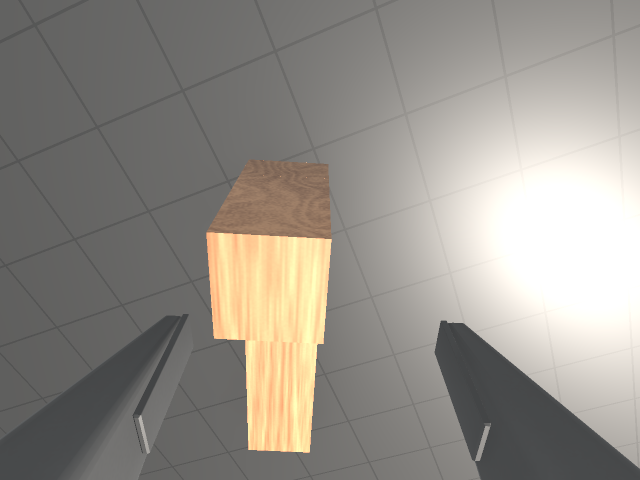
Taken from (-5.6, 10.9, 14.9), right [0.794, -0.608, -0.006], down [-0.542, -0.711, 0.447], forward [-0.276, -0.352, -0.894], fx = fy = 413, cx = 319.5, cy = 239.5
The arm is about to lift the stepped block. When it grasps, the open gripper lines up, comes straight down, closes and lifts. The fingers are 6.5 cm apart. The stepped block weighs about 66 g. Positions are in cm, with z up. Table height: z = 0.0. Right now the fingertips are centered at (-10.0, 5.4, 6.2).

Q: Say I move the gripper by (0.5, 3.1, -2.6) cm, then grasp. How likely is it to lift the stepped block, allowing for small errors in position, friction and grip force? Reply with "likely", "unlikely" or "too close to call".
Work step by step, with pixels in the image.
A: Open fingertips: (153, 195) and (376, 201)
Their height above the table: 3.6 cm
Way in: clear.
The fingers overlap it by 2.6 cm from their tips.
Width at the pads: 2.8 cm
Once gripped, the pads press on it head-on.
Weight: about 66 g
Center of mass: (281, 303), 4.7 cm horizontally from the middle of where it's gripped
The pads can hold that.
Answer: likely
